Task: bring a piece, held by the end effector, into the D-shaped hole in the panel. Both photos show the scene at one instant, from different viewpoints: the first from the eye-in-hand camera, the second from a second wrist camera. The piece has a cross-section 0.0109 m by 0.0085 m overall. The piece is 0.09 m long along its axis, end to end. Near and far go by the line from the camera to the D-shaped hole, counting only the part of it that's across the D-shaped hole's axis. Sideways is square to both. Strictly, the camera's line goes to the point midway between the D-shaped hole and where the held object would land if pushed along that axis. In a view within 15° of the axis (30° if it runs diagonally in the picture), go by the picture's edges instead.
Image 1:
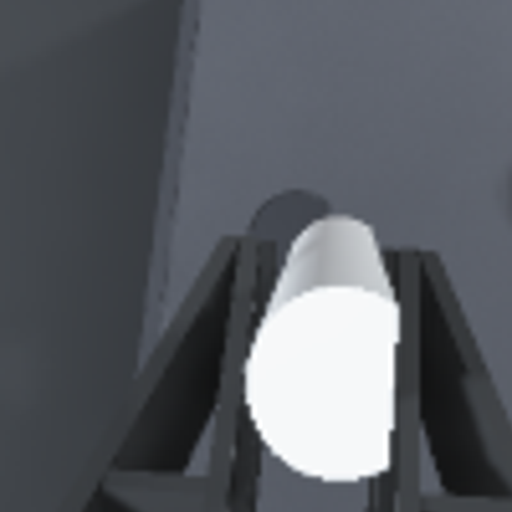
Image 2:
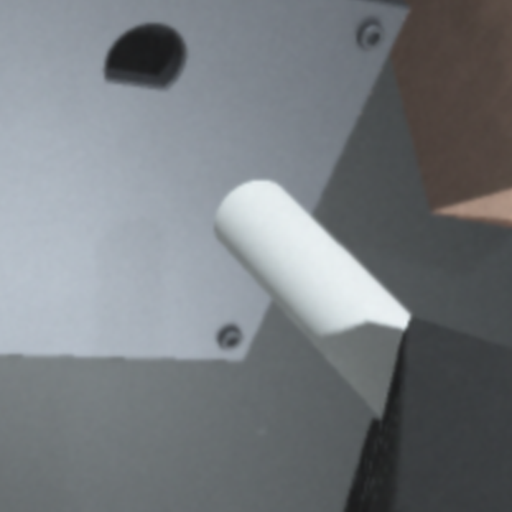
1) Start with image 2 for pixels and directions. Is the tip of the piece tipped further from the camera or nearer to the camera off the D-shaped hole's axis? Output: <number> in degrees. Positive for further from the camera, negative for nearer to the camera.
6.0
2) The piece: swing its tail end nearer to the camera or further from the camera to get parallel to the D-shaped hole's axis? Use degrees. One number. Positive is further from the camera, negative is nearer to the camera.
6.0
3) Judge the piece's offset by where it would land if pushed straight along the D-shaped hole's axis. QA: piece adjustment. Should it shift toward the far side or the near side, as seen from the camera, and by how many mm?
Far side, 1 mm
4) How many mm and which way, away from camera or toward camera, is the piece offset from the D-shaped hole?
1 mm toward the camera.
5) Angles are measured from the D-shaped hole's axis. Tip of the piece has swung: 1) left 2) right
1
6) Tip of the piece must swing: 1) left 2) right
2
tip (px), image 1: (338, 268)
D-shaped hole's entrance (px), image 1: (297, 240)
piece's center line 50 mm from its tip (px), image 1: (339, 314)
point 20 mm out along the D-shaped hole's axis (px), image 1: (317, 249)
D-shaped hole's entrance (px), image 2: (145, 62)
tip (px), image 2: (252, 218)
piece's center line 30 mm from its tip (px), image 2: (367, 338)
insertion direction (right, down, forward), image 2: [-0.47, -0.66, 0.58]
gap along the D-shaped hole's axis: 38 mm
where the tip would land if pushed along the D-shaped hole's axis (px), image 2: (139, 61)
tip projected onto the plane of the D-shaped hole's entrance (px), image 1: (296, 248)
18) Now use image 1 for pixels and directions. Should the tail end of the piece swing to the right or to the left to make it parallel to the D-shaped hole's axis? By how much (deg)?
right, 8.1°
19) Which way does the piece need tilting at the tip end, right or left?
Left
